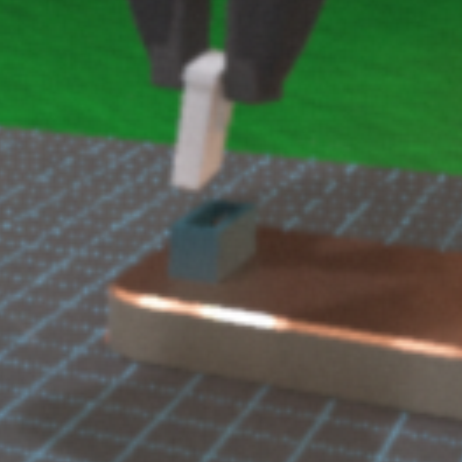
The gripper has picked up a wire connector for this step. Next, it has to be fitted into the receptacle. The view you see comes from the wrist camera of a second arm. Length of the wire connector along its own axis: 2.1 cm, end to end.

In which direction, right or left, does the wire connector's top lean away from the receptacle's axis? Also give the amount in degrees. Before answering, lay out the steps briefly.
Leading end at (196, 176)
20 mm back along its center line: (212, 69)
If it were straight, that would be at (201, 68)
The difference has a component of 10.7 px right
At about 5.68 px/mm, that's 10.7 / 5.68 = 1.9 mm
Its top leans asin(1.9 / 20) = 5° that way, so its leading end points left
Answer: right, 5°
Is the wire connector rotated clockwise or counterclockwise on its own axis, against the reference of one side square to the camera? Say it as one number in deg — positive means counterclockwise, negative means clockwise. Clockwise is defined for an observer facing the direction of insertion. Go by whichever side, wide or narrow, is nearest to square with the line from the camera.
-11
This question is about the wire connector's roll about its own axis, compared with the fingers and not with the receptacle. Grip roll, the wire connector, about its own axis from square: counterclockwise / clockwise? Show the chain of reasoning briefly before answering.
Across its leading end, its midline runs from (183, 173) to (210, 179)
Square in the fingers, that would run from (186, 172) to (206, 180)
So it's rolled about 30° counterclockwise
Answer: counterclockwise
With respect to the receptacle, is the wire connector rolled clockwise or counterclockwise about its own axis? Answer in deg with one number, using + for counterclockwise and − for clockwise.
6
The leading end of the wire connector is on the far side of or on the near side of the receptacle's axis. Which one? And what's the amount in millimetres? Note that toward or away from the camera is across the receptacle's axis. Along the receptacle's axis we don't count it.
Hard to tell from this view: probably between 5.0 mm to the near side and 6.0 mm to the far side. A closer look or another angle would help.
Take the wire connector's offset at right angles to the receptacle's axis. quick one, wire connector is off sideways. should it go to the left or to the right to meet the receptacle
to the right
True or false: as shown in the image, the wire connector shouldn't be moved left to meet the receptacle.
True
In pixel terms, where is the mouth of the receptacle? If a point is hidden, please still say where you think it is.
(214, 214)
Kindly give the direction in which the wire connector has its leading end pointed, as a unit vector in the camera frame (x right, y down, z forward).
[-0.09, 0.95, 0.29]
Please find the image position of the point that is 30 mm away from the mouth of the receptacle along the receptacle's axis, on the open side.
(222, 51)
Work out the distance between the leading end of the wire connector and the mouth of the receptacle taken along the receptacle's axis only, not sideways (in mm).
6.7 mm
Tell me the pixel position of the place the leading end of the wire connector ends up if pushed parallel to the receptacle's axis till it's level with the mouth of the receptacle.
(194, 212)
